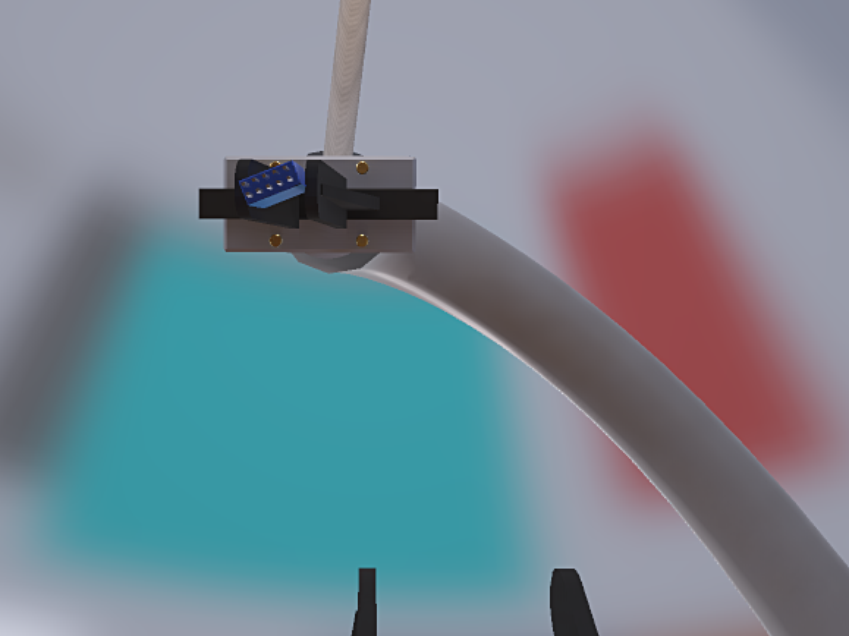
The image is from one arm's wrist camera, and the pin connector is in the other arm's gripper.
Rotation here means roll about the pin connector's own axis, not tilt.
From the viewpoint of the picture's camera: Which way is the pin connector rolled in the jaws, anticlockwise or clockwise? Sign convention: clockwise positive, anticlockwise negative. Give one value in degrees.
-21
